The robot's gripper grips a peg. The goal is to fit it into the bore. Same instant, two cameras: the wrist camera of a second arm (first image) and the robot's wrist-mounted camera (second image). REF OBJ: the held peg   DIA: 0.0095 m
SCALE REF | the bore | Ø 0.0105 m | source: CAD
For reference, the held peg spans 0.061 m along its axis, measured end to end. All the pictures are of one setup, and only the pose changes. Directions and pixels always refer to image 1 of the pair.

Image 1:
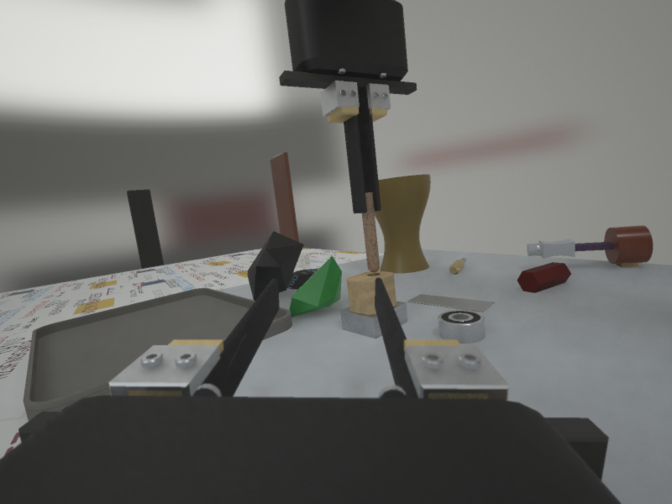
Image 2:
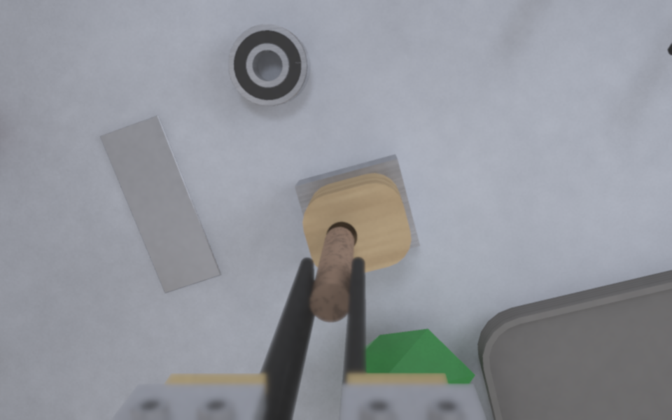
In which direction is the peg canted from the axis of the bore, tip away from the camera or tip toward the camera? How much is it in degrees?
0°
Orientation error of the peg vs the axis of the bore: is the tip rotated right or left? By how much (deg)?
0°
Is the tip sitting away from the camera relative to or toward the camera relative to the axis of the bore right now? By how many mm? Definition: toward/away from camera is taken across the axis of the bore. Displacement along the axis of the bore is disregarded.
Away, 0.2 mm
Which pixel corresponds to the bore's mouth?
(374, 274)

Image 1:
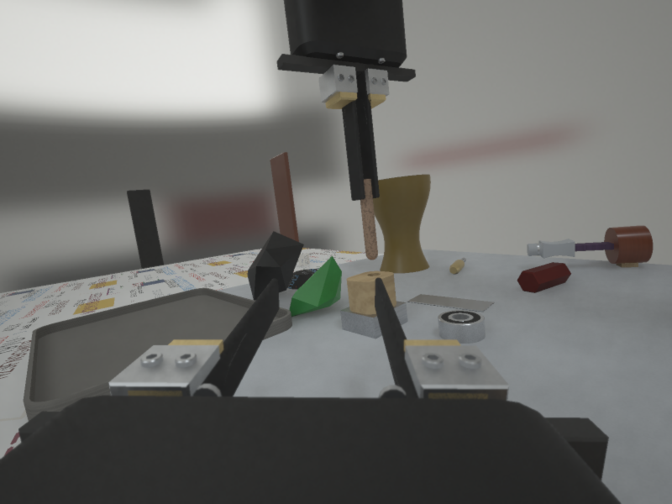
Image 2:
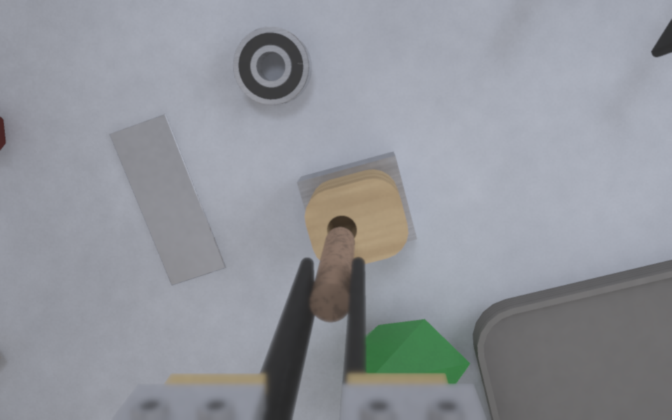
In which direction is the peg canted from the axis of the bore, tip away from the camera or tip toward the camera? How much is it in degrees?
0°
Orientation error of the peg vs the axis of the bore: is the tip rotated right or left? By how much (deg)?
0°
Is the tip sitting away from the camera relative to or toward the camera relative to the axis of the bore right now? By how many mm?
0.0 mm
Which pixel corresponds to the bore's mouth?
(374, 274)

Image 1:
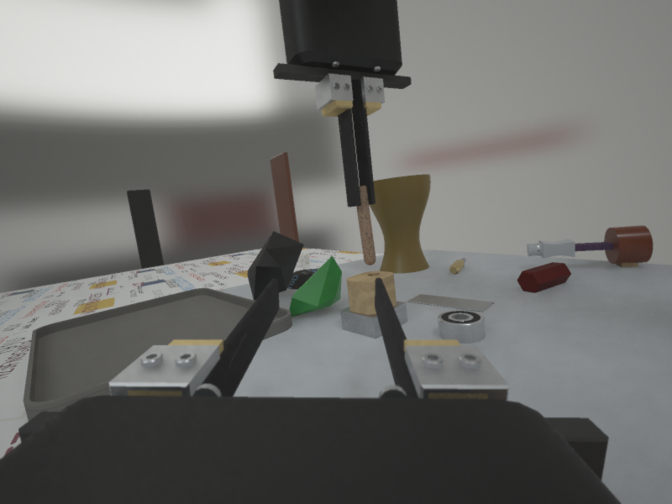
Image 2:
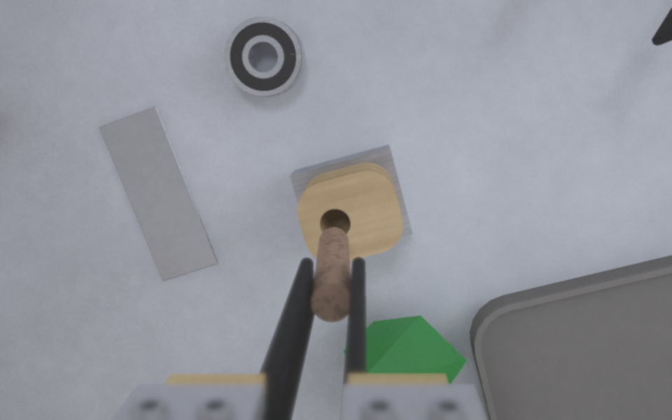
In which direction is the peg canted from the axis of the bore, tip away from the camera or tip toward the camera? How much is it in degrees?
Away, 1°
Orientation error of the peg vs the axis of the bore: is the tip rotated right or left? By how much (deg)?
Right, 2°
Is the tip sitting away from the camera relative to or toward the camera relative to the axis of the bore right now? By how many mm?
Away, 2.7 mm
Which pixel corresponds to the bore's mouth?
(374, 274)

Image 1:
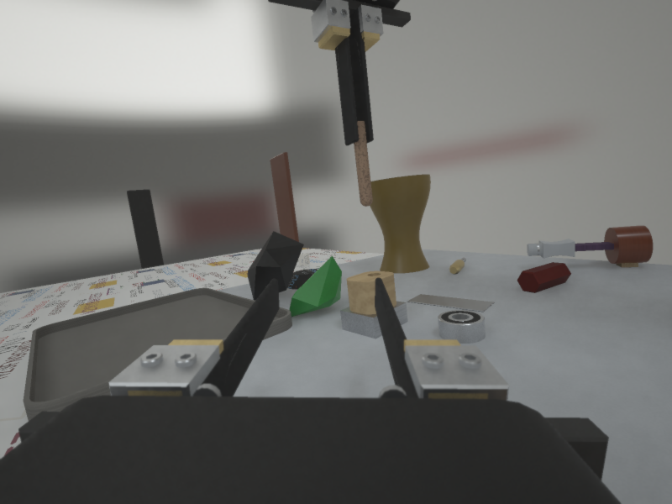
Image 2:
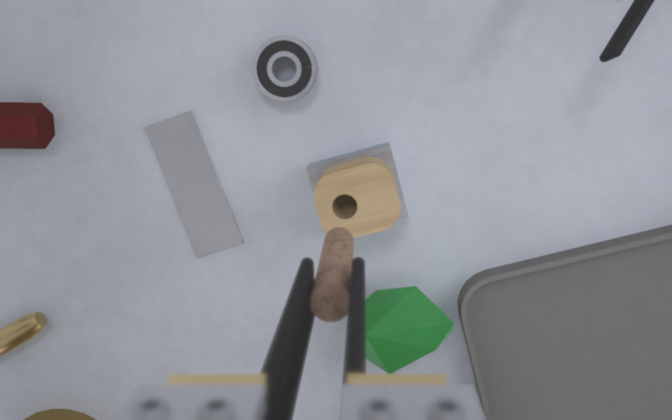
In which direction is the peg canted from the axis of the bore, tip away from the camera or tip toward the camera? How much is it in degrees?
0°
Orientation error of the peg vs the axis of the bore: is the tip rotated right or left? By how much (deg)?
0°
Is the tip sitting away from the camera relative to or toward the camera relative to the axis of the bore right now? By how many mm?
Away, 0.1 mm
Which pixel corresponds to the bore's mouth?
(374, 274)
